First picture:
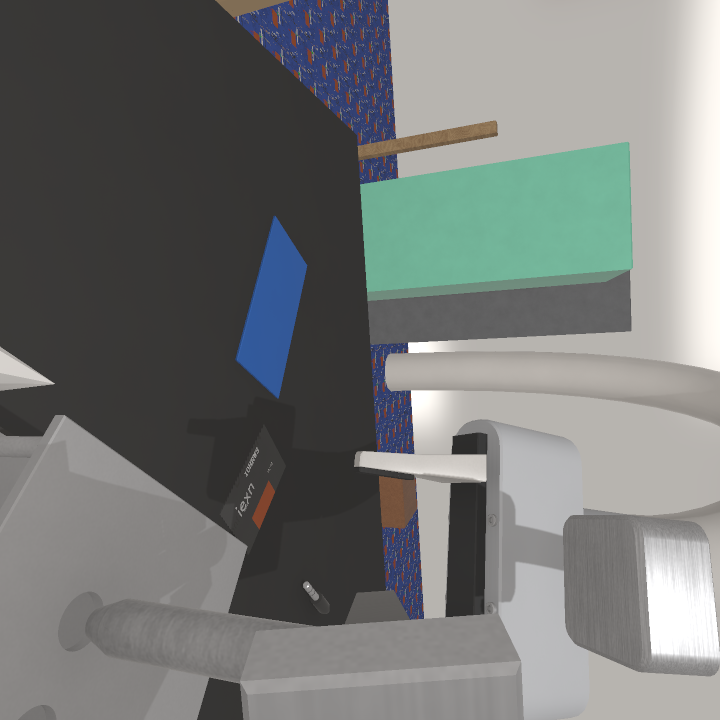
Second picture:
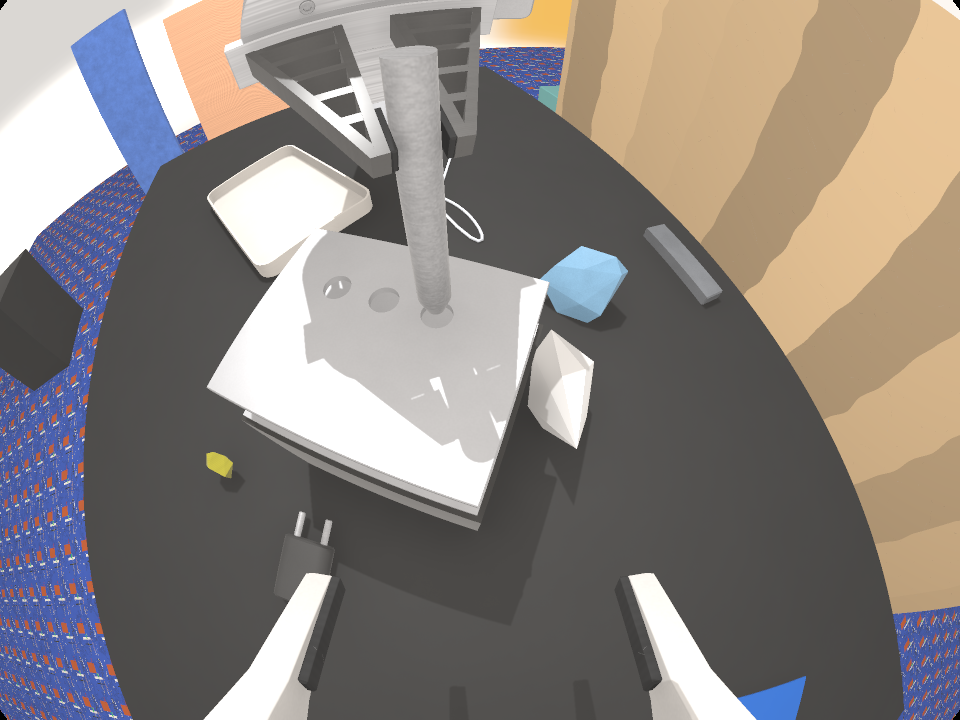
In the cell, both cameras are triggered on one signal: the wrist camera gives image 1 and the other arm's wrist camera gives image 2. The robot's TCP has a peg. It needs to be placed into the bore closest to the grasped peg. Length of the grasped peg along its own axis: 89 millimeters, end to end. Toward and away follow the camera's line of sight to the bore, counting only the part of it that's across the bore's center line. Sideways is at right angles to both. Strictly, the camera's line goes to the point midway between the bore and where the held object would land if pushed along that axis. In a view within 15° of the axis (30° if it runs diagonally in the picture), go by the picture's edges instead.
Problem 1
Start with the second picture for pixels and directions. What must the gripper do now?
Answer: It's lined up and straight, so push it straight in.
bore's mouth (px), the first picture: (81, 621)
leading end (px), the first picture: (97, 623)
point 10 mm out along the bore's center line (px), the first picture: (116, 626)
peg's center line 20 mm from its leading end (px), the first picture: (169, 635)
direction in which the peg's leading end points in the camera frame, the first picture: [-0.94, 0.03, 0.33]
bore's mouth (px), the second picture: (436, 314)
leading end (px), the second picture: (436, 307)
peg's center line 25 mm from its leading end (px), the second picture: (429, 259)
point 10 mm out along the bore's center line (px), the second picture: (434, 297)
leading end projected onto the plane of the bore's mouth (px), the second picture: (437, 314)
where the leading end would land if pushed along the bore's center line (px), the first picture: (82, 620)
